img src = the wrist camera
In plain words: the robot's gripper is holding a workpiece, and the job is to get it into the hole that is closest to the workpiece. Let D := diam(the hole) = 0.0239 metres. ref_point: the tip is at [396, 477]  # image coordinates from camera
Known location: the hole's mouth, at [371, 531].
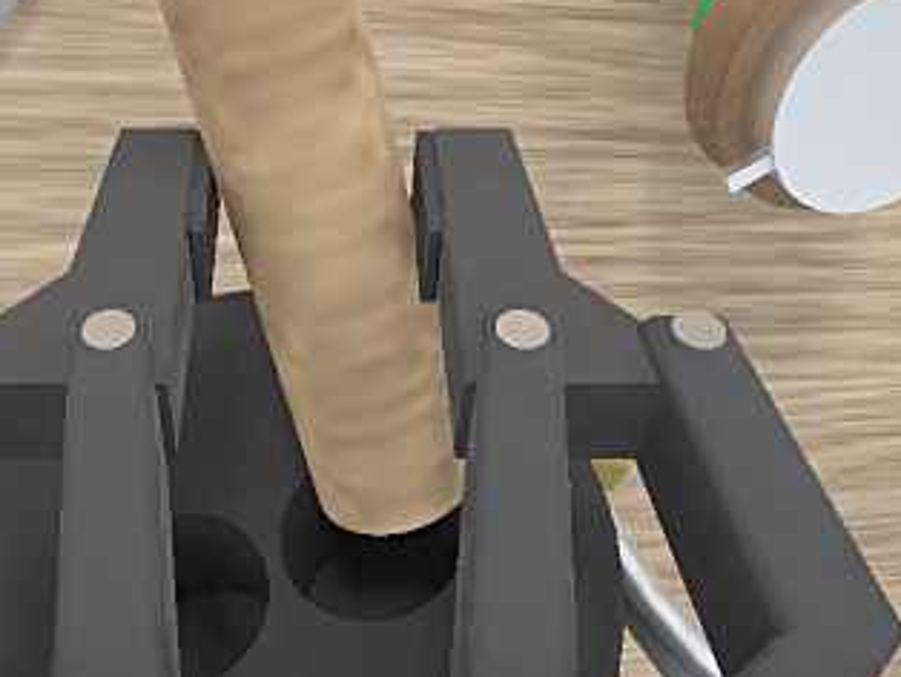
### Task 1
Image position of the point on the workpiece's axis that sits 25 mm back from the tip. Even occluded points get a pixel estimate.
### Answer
[347, 308]
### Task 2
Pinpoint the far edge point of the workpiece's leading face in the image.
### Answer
[387, 430]
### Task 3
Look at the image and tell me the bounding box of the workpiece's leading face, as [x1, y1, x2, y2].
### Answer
[319, 427, 474, 534]
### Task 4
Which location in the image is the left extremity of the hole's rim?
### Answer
[279, 549]
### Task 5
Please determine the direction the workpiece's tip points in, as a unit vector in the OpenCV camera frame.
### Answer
[0.25, 0.87, 0.42]
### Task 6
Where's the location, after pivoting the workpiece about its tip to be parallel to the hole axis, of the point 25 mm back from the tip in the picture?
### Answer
[374, 355]
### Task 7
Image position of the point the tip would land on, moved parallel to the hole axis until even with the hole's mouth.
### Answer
[401, 510]
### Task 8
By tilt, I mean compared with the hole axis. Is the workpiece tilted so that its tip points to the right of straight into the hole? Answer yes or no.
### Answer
yes
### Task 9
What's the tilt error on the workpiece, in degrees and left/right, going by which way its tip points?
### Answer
4° right
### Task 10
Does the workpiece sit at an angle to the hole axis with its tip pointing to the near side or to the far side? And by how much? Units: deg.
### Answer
20° to the near side
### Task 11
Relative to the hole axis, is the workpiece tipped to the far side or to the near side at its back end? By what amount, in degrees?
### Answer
20° to the far side
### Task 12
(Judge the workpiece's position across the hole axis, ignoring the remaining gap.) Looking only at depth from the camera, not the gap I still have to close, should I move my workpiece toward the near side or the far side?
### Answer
Toward the near side.
